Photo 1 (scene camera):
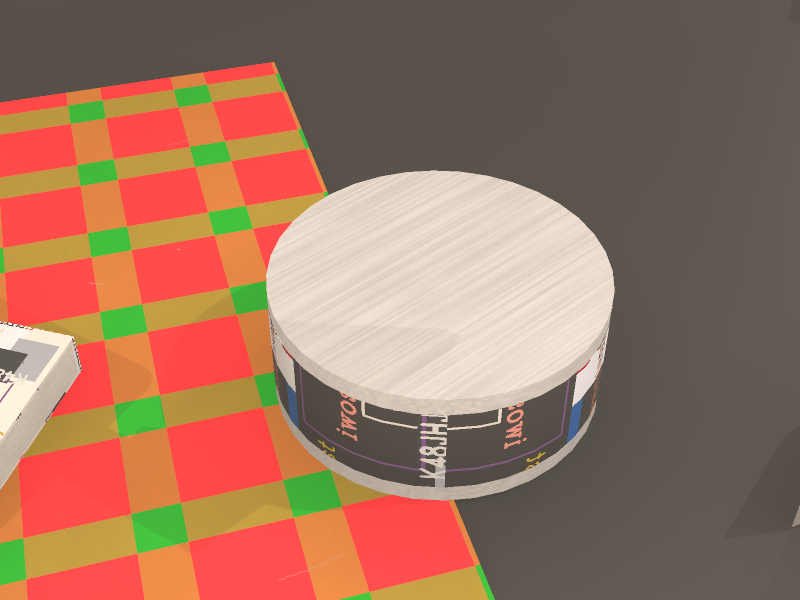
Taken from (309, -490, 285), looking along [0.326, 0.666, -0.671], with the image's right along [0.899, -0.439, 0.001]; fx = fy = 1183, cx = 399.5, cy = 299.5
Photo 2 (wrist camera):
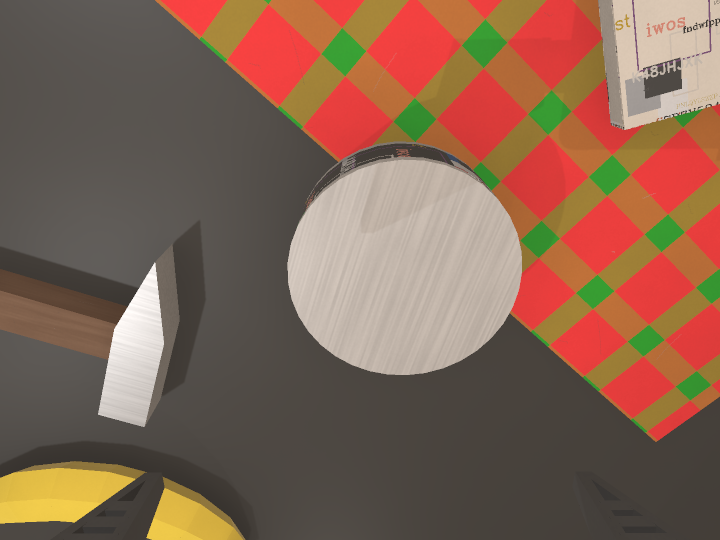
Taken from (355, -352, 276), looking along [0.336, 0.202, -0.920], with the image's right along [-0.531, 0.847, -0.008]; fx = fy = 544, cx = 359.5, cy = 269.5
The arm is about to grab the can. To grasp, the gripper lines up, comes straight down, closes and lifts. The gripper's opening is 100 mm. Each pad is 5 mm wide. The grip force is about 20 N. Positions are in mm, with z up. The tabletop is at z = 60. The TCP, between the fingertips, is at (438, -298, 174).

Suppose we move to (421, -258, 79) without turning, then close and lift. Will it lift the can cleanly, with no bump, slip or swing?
No.

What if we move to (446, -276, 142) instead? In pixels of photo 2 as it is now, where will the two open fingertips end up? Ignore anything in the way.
(252, 448) and (575, 447)

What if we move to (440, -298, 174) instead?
(160, 483) and (569, 482)

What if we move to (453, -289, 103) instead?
(233, 375) and (498, 374)
